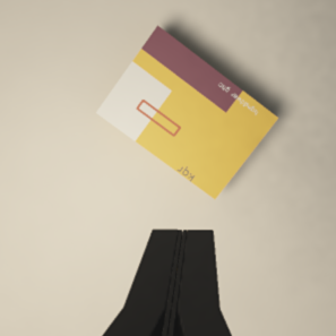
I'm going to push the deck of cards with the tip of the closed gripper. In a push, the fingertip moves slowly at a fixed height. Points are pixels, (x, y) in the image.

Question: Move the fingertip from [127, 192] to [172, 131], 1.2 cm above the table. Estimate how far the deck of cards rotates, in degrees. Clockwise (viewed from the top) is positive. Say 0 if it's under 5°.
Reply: 0
